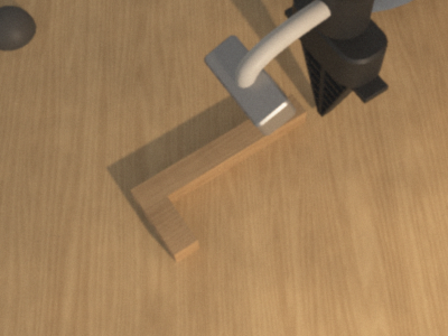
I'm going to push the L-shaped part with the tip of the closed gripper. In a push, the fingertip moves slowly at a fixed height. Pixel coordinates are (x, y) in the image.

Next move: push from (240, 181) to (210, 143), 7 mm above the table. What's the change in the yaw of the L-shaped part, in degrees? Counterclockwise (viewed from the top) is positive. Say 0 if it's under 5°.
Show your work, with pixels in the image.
In the image, it goes mostly up.
The center of mass is at (211, 170).
The push's line passes right of the center of mass.
Pushing up, right of the center of mass, turns it counterclockwise.
Answer: 20
